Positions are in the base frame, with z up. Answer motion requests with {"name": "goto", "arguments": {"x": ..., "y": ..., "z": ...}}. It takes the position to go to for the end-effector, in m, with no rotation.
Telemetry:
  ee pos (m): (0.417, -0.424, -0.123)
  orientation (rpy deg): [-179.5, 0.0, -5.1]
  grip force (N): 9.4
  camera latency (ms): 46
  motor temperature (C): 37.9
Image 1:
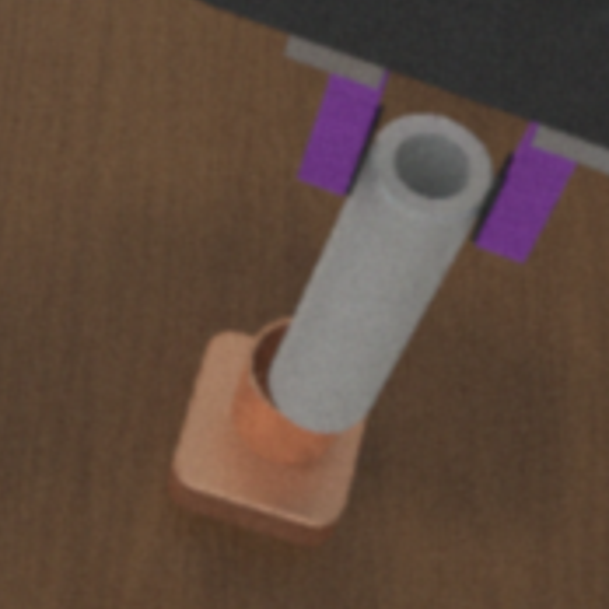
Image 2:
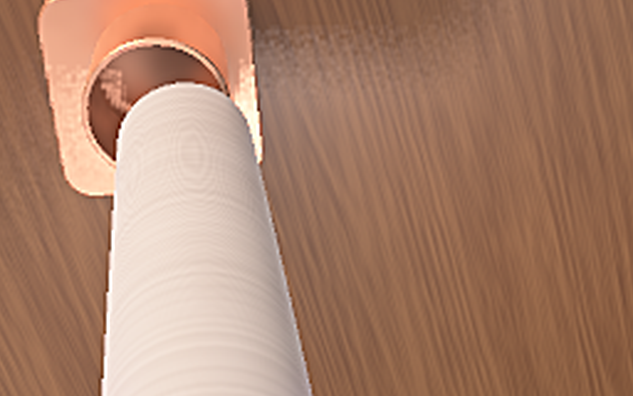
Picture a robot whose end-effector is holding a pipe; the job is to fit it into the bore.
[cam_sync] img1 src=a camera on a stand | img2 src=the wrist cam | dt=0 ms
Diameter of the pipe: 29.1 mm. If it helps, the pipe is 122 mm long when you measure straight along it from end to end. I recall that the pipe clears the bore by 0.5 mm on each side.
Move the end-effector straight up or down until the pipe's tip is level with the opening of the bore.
{"name": "goto", "arguments": {"x": 0.417, "y": -0.424, "z": -0.129}}
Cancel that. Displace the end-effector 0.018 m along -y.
{"name": "goto", "arguments": {"x": 0.417, "y": -0.442, "z": -0.123}}
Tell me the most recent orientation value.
[-179.5, 0.0, -5.1]
